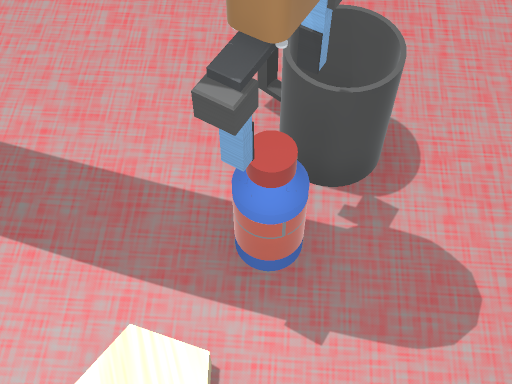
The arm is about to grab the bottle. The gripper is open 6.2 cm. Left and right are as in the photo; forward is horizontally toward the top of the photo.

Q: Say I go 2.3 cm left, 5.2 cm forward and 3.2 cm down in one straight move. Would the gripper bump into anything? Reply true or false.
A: false
